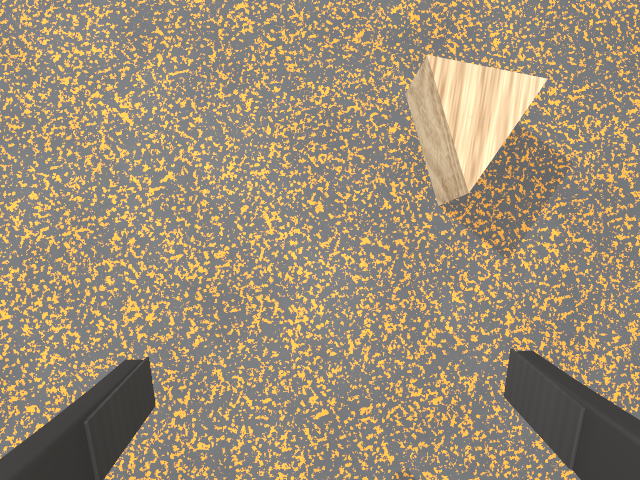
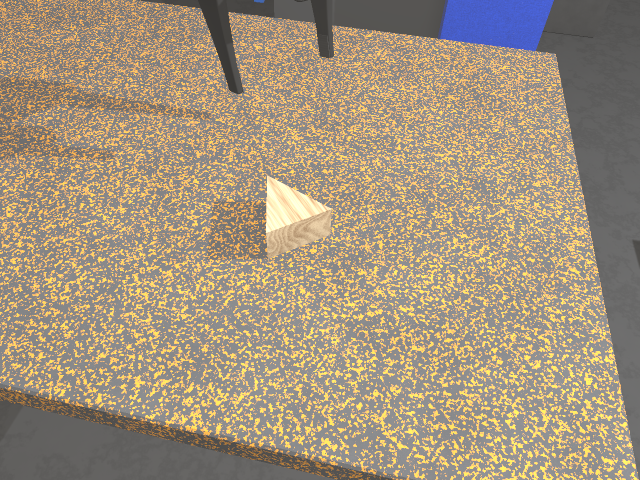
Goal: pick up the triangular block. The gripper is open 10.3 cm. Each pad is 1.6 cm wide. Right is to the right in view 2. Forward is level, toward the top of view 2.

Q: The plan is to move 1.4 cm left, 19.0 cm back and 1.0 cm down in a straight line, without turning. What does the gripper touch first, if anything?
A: Nothing
